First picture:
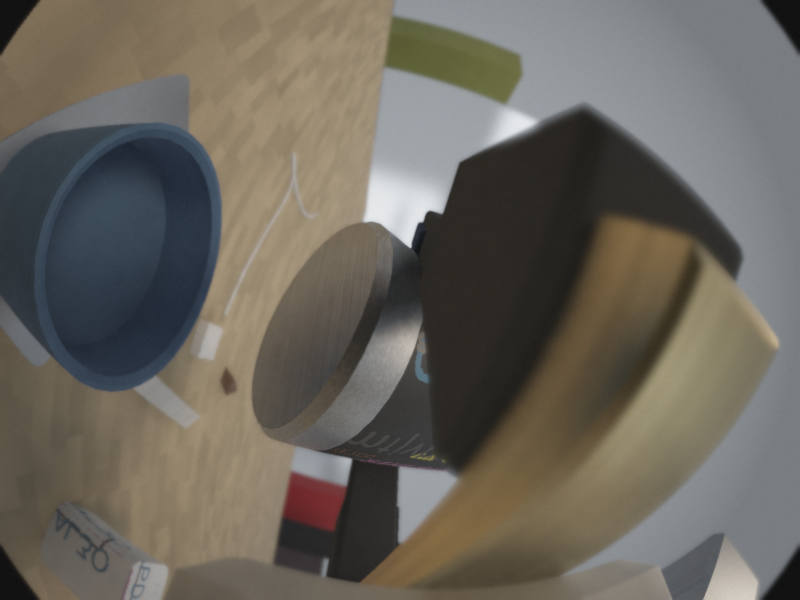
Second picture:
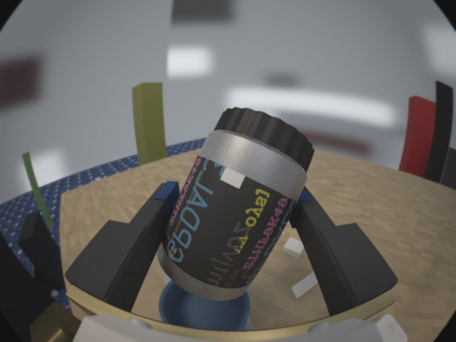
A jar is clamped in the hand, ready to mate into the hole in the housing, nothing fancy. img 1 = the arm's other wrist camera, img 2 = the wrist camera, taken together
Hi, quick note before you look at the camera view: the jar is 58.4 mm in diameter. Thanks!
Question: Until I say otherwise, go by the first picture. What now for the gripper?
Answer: Tilt the jar's tail end 11 degrees up in the image and 32 degrees toward the camera, pivoting on its leading end. Move the jar 7 mm toward the camera. Then slide it straight in.
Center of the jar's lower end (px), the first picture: (300, 317)
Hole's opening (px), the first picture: (150, 263)
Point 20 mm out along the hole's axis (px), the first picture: (202, 282)
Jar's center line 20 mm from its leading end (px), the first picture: (362, 350)
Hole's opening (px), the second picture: (203, 302)
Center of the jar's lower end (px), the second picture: (202, 267)
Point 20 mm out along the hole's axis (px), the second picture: (200, 292)
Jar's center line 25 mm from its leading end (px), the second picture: (220, 234)
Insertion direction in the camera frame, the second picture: [0.00, 0.93, 0.37]
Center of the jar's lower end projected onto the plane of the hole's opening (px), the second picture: (209, 297)
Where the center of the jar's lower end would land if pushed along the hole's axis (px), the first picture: (163, 270)
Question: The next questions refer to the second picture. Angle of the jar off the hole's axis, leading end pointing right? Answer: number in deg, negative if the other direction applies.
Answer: -31
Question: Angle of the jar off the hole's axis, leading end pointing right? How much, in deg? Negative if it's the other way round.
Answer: -31
